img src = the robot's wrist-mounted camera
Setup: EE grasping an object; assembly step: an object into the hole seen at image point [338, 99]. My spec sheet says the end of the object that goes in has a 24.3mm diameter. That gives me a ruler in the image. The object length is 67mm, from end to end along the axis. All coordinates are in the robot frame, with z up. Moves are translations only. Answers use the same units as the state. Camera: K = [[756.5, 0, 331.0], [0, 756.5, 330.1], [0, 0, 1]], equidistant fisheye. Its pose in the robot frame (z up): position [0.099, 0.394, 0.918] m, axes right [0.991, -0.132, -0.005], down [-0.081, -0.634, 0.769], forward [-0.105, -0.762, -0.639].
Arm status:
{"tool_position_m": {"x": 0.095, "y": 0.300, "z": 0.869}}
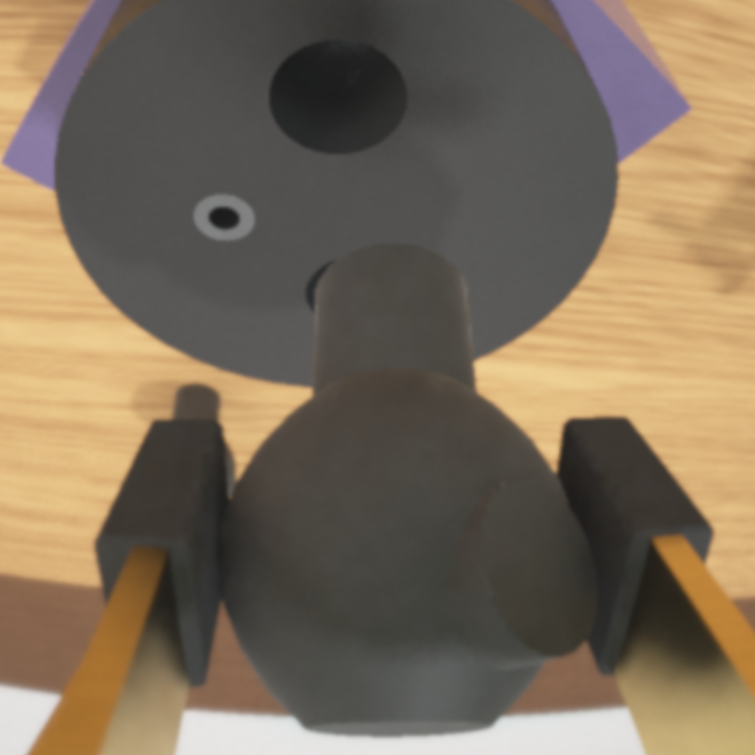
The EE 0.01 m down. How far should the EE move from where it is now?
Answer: {"x": 0.000, "y": 0.000, "z": -0.010}
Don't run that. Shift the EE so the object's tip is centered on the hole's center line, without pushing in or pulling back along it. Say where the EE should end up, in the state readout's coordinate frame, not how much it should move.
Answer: {"x": 0.089, "y": 0.317, "z": 0.869}
